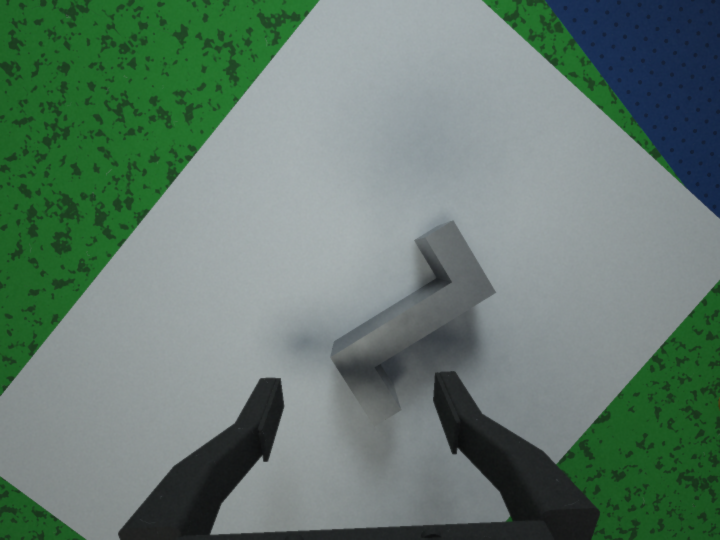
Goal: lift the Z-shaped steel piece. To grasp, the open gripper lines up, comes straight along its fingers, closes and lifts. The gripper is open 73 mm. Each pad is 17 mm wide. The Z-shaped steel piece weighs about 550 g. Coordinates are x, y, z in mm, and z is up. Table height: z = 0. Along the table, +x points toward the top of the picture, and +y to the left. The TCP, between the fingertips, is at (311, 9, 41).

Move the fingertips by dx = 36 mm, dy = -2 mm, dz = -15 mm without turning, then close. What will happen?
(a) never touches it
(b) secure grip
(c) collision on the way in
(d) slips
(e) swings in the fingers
c

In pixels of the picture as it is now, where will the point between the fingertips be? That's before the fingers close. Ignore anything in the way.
(362, 309)
